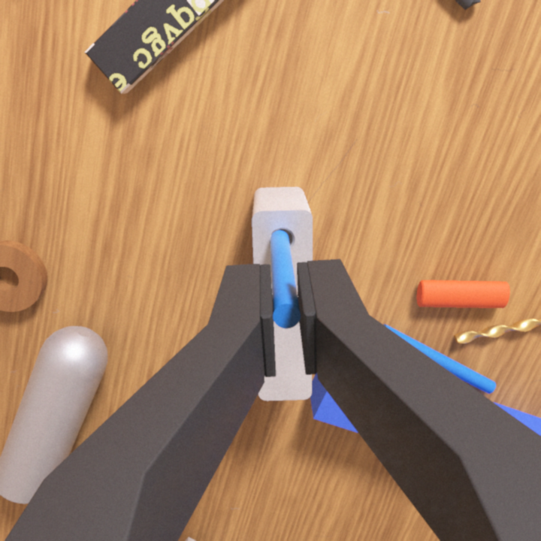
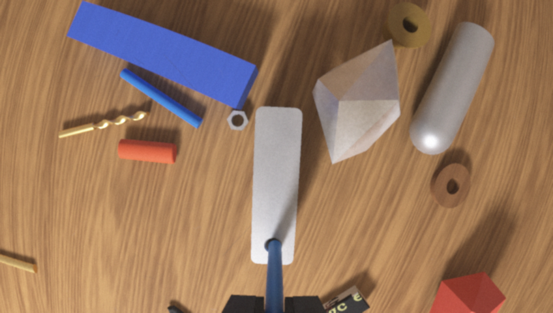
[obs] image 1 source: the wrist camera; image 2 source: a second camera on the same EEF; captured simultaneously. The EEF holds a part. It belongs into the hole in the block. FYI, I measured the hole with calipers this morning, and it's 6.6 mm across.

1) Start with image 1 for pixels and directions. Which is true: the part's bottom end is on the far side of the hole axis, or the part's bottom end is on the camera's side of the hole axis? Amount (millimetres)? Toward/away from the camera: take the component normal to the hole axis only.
0.3 mm to the camera's side
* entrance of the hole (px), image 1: (282, 239)
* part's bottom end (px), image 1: (279, 239)
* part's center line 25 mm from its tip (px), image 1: (282, 266)
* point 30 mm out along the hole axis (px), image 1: (286, 273)
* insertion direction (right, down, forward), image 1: [-0.01, -0.35, 0.94]
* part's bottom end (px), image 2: (275, 246)
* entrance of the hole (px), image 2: (273, 245)
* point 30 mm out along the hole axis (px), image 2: (272, 282)
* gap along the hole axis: 0.1 mm
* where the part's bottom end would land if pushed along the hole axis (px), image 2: (275, 246)
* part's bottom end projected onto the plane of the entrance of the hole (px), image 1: (279, 239)
